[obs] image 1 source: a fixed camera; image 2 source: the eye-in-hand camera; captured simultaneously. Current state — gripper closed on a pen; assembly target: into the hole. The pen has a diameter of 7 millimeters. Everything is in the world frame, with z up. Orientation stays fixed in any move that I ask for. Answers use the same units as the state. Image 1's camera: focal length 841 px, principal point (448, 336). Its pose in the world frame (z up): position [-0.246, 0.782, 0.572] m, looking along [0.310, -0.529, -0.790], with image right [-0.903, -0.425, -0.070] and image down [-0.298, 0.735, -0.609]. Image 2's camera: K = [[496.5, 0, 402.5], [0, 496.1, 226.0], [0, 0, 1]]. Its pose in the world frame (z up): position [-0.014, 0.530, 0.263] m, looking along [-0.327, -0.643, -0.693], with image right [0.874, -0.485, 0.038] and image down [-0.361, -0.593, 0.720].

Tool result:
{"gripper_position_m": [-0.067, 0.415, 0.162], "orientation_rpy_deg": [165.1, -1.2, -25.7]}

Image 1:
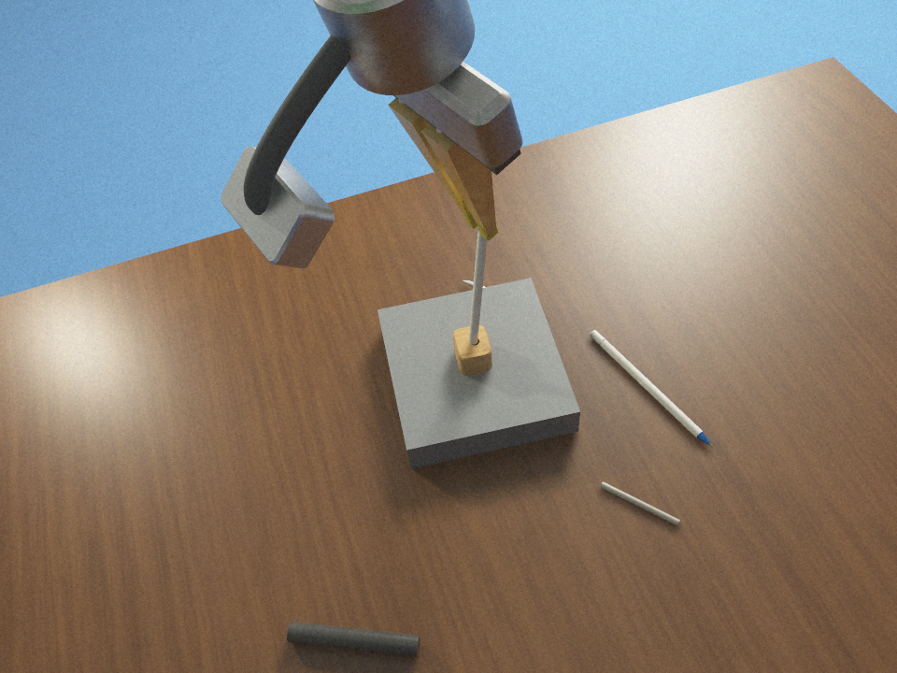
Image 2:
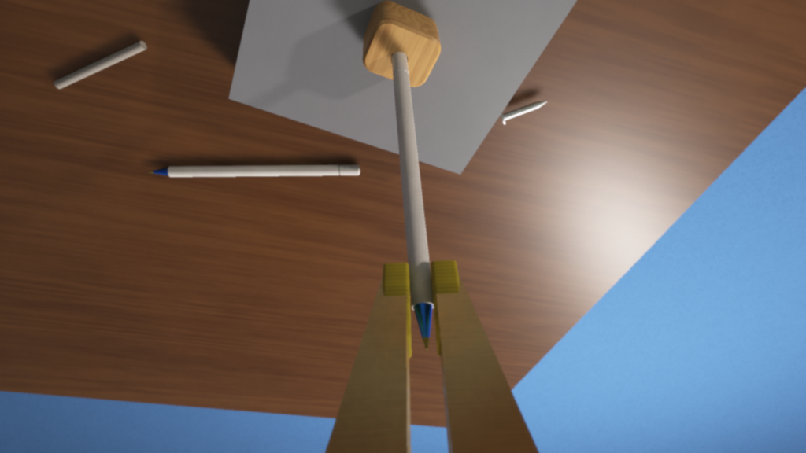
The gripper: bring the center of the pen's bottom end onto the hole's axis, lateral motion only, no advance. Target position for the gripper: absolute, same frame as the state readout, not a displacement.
[-0.068, 0.413, 0.162]
